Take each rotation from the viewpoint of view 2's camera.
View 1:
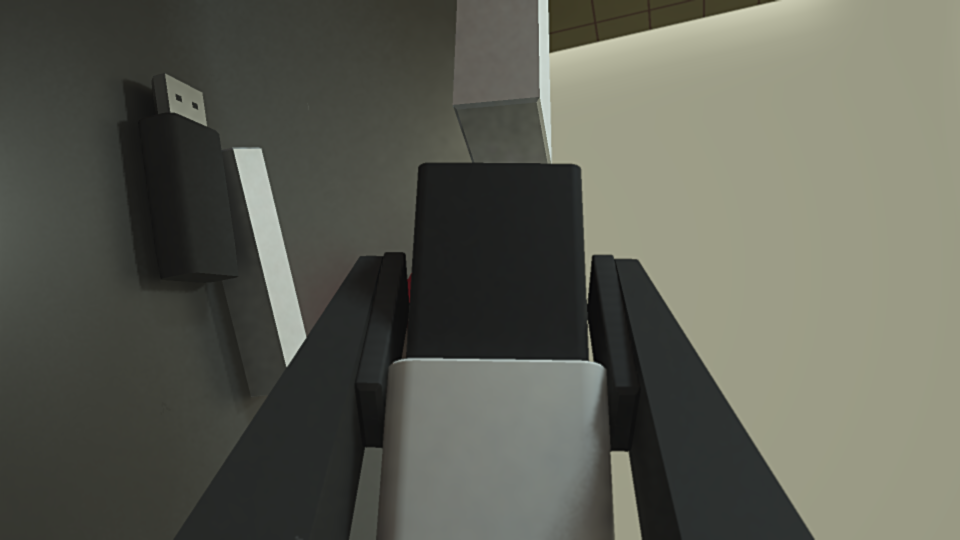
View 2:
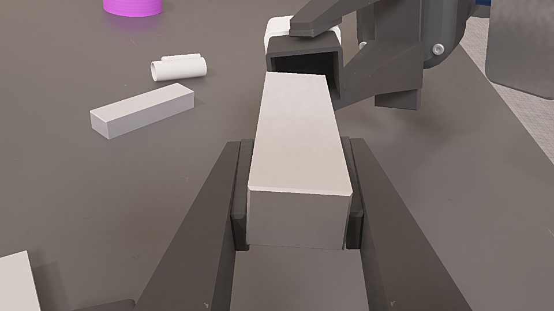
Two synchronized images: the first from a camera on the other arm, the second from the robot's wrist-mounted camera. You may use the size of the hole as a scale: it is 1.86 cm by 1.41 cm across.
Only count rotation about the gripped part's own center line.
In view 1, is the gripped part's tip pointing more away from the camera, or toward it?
Toward

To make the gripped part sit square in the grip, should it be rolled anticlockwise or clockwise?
Anticlockwise
